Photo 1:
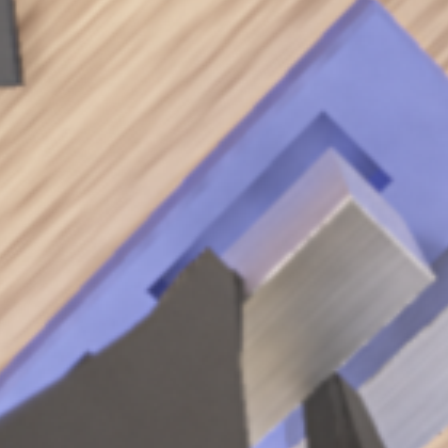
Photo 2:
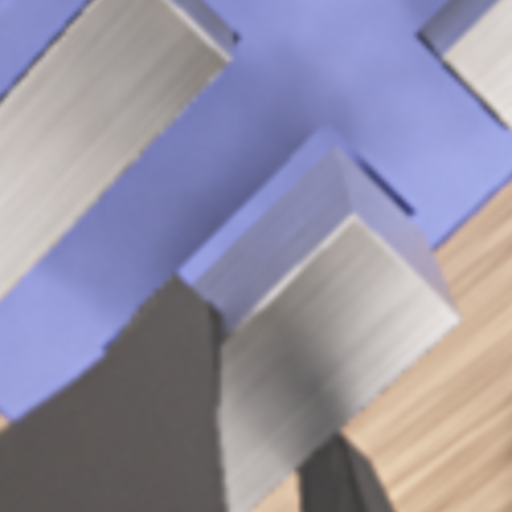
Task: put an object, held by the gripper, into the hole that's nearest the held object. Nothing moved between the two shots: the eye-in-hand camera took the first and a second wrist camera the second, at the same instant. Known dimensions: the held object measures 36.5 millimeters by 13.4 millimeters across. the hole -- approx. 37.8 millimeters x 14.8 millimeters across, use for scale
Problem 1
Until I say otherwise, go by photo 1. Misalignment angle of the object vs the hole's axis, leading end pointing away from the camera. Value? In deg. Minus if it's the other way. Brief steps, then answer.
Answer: Leading end at (269, 275)
20 mm back along its center line: (273, 325)
If it were straight, that would be at (273, 326)
The difference has a component of 0.3 px toward the camera
At about 7.87 px/mm, that's 0.3 / 7.87 = 0.0 mm
Its rear end leans asin(0.0 / 20) = 0° that way
Answer: 0
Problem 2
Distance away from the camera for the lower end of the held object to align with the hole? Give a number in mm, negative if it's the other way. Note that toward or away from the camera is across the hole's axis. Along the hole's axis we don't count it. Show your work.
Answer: Photo 1: leading end at (269, 275), hole at (267, 236)
Photo 2: leading end at (255, 307), hole at (255, 281)
Let g be the gap along the axis, d the offset away from photo 1's camera, and s the offset to the right in photo 1
s ≈ -0.1 mm
In photo 1 it looks 5.3 mm out along the axis: 0.27 g + 0.96 d = 5.3
In photo 2 it looks 2.8 mm out along the axis: 0.3 g - 0.95 d + 0.07 s = 2.8
Solving: g = 14.2 mm, d = 1.5 mm
Answer: -1.5
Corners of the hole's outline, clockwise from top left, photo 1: (323, 109), (393, 180), (215, 353), (145, 291)
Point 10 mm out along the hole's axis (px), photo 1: (268, 255)
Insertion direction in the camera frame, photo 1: [-0.01, -0.37, 0.93]
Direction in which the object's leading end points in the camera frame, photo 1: [-0.01, -0.36, 0.93]
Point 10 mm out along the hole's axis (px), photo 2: (255, 308)
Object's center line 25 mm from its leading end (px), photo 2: (257, 396)
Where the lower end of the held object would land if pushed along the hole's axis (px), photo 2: (255, 268)
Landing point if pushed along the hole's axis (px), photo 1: (267, 247)
